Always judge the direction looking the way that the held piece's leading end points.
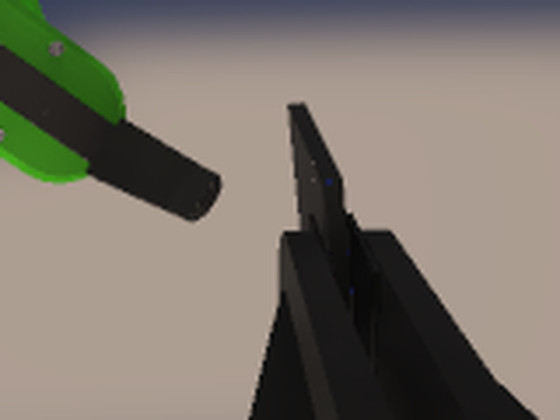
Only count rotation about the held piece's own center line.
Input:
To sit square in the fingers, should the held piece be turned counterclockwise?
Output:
no
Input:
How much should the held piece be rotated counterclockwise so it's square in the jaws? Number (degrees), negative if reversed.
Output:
-6
